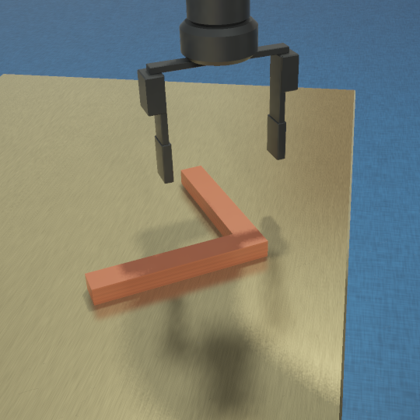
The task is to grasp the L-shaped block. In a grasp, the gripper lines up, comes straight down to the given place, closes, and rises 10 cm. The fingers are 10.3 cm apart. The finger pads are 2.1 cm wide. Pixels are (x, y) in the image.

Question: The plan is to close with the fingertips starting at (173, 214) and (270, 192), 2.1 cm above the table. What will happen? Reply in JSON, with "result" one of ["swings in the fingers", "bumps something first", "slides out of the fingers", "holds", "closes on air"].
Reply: {"result": "closes on air"}
